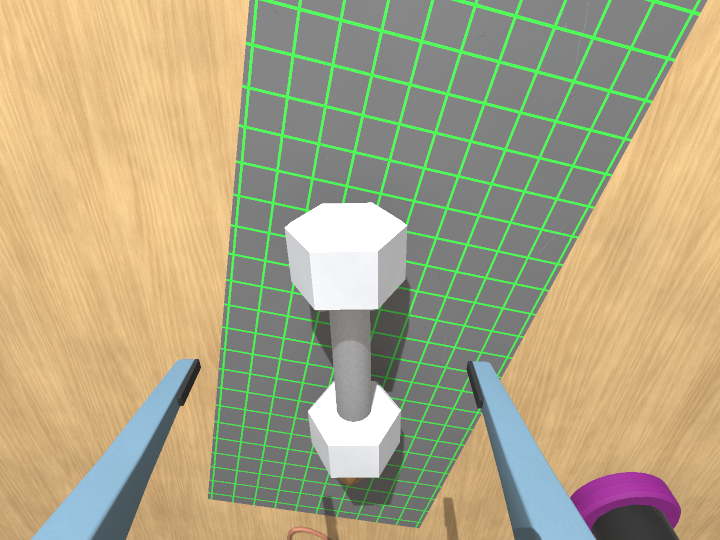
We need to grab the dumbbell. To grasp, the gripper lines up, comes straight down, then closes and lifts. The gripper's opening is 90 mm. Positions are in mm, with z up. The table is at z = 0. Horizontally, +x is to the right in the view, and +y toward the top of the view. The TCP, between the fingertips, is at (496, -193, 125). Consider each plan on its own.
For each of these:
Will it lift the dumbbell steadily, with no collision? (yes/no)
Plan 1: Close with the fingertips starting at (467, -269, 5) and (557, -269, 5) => yes
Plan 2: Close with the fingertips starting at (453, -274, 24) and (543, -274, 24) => yes
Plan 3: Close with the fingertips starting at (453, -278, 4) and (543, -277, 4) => yes
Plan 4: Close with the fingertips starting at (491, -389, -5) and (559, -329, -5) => no
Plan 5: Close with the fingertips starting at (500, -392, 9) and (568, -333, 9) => no
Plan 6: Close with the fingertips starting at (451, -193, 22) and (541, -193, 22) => no
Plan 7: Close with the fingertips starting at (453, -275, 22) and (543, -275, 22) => yes
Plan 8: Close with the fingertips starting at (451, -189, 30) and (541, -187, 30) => no
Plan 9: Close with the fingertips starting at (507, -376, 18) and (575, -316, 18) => no
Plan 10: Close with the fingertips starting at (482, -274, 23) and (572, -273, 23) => yes
